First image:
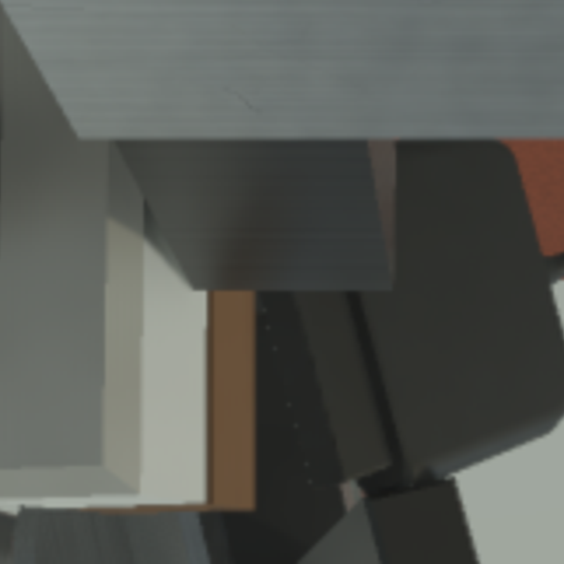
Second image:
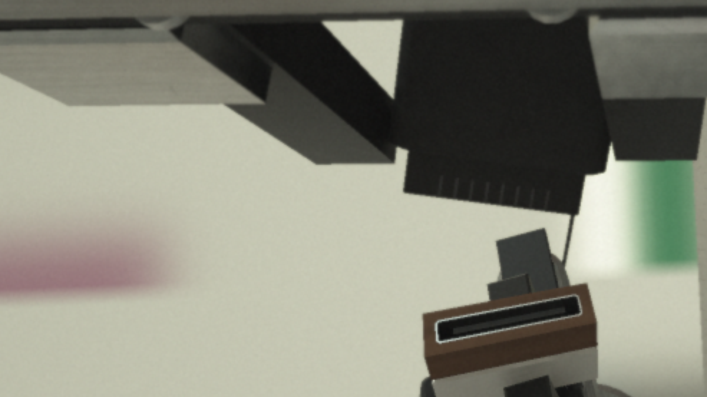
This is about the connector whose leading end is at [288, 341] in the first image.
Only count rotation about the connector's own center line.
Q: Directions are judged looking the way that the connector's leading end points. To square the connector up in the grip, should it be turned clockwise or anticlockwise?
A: Clockwise
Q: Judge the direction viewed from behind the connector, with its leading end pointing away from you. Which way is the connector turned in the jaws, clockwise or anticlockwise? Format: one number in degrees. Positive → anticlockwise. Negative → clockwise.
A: 10
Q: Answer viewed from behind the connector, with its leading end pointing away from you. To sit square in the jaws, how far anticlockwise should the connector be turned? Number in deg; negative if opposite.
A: -10
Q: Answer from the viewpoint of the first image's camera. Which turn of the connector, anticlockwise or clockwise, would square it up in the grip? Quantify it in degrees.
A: Anticlockwise, 10 degrees
